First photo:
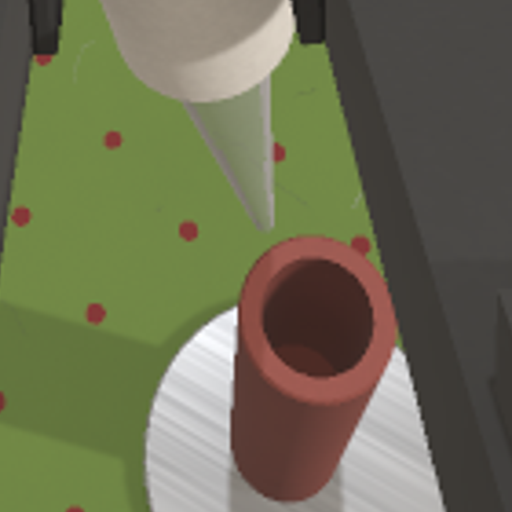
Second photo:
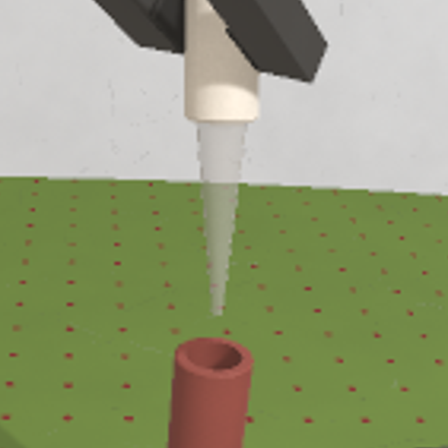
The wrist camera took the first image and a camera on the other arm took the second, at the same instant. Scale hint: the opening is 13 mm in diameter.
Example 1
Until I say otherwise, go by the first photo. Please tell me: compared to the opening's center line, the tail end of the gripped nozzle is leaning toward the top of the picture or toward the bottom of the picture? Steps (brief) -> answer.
Leading end at [264, 222]
30 mm back along its center line: [229, 104]
If it were straight, that would be at [274, 131]
The difference has a component of 30.0 px toward the top of the picture
At about 9.87 px/mm, that's 30.0 / 9.87 = 3.0 mm
Its tail end leans asin(3.0 / 30) = 6° that way, so its leading end points toward the bottom of the picture
Final answer: Up
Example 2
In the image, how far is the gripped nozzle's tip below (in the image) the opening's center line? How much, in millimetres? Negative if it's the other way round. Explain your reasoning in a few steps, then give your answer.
Leading end at [264, 222], opening at [317, 316]
Gap along the axis ≈ 5.1 mm
Pushed straight in, it lands at [263, 234]
Its miss has a component of 82.2 px toward the top of the picture
Scale that way ≈ 9.0 px/mm
Offset = 82.2 / 9.0 = 9.1 mm
Final answer: -9.1
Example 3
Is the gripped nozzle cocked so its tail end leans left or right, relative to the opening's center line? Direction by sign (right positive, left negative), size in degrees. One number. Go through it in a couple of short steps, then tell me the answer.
Leading end at [264, 222]
30 mm back along its center line: [229, 104]
If it were straight, that would be at [274, 131]
The difference has a component of 42.3 px left
At about 10.05 px/mm, that's 42.3 / 10.05 = 4.2 mm
Its tail end leans asin(4.2 / 30) = 8° that way, so its leading end points right
Final answer: -8
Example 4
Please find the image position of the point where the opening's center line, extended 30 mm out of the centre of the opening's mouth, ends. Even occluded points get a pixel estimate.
[336, 241]
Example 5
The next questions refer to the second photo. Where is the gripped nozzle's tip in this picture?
[217, 314]
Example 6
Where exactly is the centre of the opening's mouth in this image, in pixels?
[214, 355]
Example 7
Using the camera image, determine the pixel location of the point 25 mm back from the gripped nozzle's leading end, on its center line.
[219, 211]
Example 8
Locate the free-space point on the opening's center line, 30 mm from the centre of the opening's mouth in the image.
[226, 235]
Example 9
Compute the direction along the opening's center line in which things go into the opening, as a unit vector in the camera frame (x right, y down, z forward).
[-0.07, 0.86, 0.51]
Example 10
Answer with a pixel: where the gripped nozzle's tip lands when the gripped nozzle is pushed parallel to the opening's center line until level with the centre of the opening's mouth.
[215, 333]
